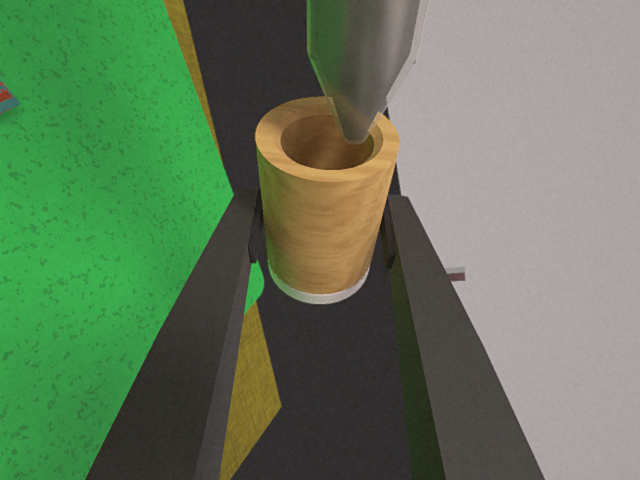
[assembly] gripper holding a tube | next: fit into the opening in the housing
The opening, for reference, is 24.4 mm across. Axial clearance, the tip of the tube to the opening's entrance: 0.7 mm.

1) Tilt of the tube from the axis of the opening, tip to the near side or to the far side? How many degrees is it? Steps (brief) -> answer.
If it were straight, the tube would be seen about 56° from end-on
It's seen about 58° from end-on
Its back end leans 58 - 56 = 2° to the far side, so its tip points to the near side
So: Near side, 2°
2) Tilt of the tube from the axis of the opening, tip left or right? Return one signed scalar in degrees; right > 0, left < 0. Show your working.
Tip at [353, 138]
20 mm back along its center line: [361, 55]
If it were straight, that would be at [364, 57]
The difference has a component of 3.0 px left
At about 4.76 px/mm, that's 3.0 / 4.76 = 0.6 mm
Its back end leans asin(0.6 / 20) = 2° that way, so its tip points right
So: 2
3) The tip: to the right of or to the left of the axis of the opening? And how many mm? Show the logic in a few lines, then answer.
Tip at [353, 138], opening at [327, 134]
Gap along the axis ≈ 0.7 mm
Pushed straight in, it lands at [353, 140]
Its miss has a component of 26.3 px right
Scale that way ≈ 3.94 px/mm
Offset = 26.3 / 3.94 = 6.7 mm
So: Right, 6.7 mm
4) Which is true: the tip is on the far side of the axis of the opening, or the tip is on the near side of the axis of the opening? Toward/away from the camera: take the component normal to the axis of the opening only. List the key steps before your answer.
Tip at [353, 138], opening at [327, 134]
Gap along the axis ≈ 0.7 mm
Pushed straight in, it lands at [353, 140]
Its miss has a component of 3.9 px to the near side
Scale that way ≈ 2.32 px/mm
Offset = 3.9 / 2.32 = 1.7 mm
So: Near side
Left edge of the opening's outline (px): [280, 129]
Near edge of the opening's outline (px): [323, 164]
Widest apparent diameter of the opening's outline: 95 px
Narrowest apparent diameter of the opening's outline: 56 px
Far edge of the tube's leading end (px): [354, 131]
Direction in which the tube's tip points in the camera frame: [-0.02, 0.67, 0.74]
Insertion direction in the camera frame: [-0.05, 0.64, 0.77]
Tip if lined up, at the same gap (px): [328, 131]
